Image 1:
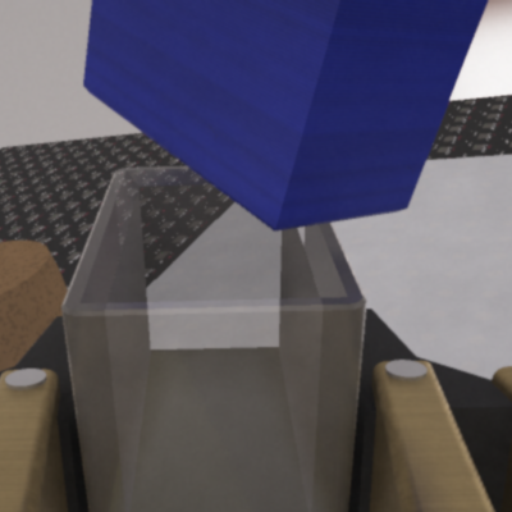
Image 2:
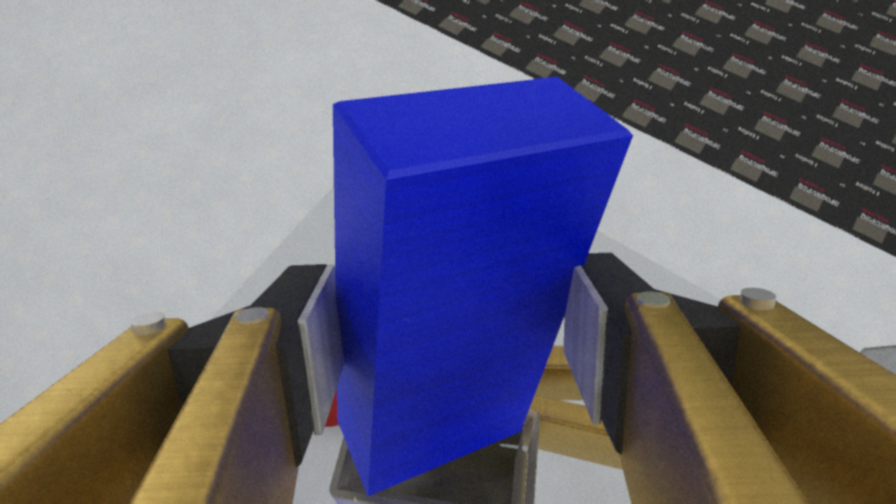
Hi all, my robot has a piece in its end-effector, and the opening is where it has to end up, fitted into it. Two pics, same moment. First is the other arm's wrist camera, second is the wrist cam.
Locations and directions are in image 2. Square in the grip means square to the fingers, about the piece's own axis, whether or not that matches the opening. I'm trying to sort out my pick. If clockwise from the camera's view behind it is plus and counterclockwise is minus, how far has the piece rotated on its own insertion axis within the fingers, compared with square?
-26°
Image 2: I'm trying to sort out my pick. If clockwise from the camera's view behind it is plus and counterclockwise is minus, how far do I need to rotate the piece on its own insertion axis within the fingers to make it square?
26°
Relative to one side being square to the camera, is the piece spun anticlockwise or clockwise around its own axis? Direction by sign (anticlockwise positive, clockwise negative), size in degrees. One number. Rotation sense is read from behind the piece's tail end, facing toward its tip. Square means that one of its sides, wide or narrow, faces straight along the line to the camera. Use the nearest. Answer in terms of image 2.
35
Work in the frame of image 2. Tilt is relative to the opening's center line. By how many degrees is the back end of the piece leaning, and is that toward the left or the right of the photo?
9°, toward the right.
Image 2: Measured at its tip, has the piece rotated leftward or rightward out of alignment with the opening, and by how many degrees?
Leftward, 9°
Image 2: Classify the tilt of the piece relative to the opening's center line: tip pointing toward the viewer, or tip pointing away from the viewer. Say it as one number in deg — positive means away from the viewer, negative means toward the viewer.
-11
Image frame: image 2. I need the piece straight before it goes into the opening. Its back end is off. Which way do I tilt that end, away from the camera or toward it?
Toward the camera.
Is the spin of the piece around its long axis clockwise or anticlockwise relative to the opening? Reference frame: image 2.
anticlockwise
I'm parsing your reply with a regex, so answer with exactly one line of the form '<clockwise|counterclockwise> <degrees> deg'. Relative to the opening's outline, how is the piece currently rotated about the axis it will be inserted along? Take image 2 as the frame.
counterclockwise 36 deg
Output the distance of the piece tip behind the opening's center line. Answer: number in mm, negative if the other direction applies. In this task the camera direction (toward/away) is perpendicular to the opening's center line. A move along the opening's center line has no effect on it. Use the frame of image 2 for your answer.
3.2
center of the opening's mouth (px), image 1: (211, 219)
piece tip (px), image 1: (231, 148)
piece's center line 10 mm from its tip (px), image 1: (250, 66)
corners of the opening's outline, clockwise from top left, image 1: (137, 173), (283, 169), (324, 288), (102, 294)
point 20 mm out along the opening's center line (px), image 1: (207, 51)
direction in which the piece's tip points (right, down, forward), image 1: [-0.20, 0.81, 0.55]
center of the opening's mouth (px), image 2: (438, 451)
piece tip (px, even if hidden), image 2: (430, 428)
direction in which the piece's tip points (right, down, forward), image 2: [-0.12, 0.75, 0.65]
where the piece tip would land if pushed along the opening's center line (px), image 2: (431, 439)
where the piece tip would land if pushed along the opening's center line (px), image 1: (232, 212)
